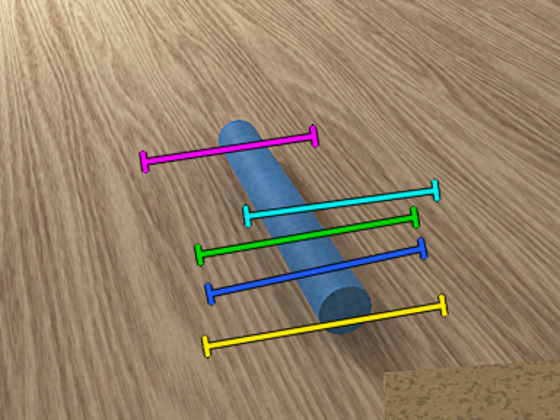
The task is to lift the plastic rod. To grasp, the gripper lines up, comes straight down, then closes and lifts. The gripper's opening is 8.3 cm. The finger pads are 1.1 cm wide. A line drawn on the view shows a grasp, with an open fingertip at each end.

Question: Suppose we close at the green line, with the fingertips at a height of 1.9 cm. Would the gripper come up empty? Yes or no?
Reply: Yes
